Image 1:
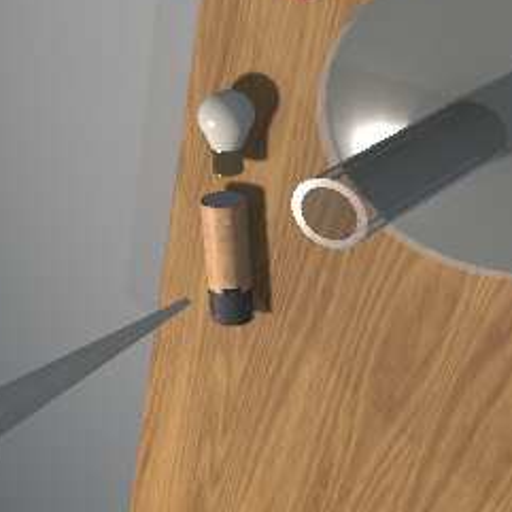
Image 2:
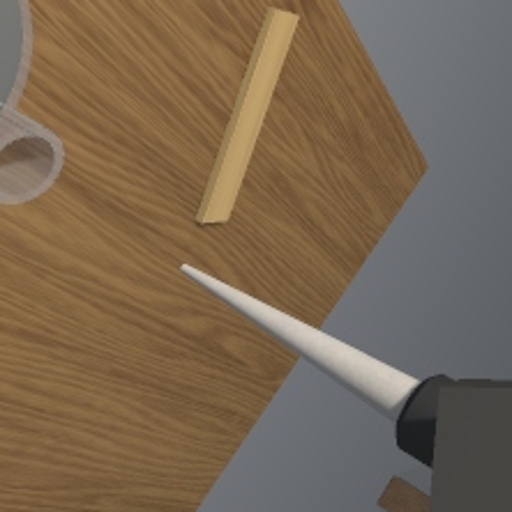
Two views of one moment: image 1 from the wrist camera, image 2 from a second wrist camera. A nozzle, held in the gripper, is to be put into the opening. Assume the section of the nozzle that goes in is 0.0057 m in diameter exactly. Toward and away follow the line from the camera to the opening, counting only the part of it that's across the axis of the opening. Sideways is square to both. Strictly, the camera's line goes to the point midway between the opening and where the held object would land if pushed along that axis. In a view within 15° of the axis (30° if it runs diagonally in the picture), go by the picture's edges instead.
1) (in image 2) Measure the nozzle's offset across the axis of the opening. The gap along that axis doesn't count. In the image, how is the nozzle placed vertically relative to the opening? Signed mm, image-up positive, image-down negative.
-0.8 mm
